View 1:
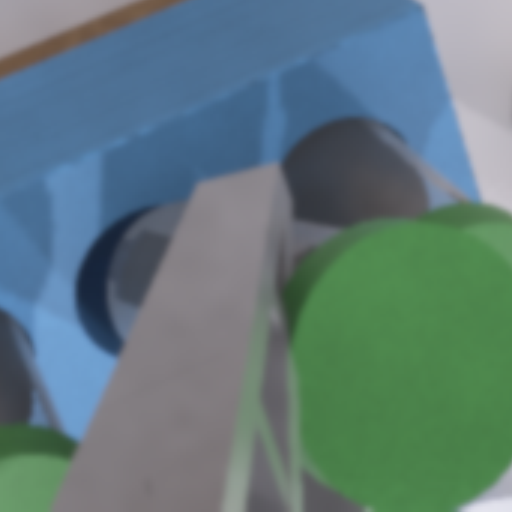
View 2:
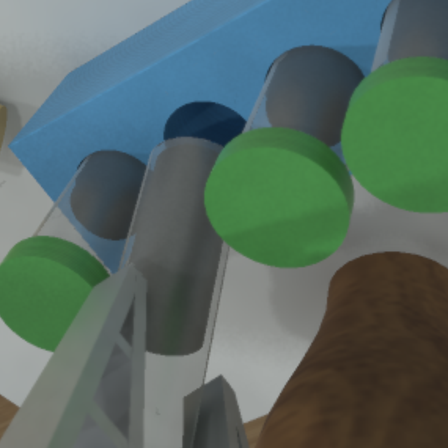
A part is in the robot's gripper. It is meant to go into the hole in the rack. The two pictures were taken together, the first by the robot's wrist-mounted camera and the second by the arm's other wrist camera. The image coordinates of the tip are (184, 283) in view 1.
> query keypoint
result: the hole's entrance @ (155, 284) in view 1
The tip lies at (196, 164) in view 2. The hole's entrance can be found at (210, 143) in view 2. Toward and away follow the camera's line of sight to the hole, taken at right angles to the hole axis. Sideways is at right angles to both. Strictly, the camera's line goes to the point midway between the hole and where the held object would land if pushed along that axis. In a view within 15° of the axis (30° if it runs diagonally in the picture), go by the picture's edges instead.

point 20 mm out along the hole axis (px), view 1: (200, 355)
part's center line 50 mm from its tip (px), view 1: (327, 334)
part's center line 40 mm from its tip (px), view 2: (157, 333)
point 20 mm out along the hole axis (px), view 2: (183, 197)
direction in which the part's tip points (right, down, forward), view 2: [0.20, -0.71, 0.68]
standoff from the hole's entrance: 5 mm
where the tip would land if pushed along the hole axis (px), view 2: (203, 152)
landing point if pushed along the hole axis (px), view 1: (173, 267)
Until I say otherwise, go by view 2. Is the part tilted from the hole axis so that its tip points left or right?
left
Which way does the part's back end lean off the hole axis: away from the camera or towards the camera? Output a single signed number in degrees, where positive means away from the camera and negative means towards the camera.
+15
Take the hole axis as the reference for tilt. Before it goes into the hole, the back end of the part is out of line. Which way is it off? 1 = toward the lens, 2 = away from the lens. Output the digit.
2
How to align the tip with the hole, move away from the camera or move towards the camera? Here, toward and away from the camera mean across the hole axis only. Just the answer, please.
towards
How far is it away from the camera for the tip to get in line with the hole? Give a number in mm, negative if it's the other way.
-3
